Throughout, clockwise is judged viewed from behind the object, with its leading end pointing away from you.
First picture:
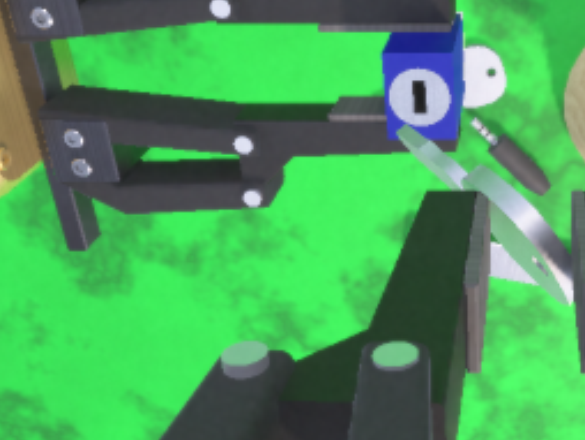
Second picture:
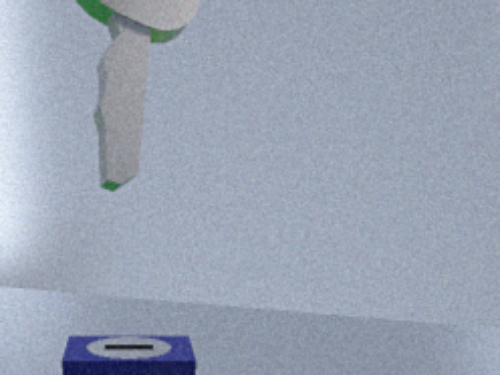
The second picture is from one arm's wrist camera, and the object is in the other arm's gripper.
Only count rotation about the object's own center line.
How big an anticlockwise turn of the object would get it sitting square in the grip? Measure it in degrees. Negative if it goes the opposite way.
-25
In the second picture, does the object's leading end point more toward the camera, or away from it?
Toward
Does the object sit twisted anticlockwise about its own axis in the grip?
Yes
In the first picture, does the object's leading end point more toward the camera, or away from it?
Away
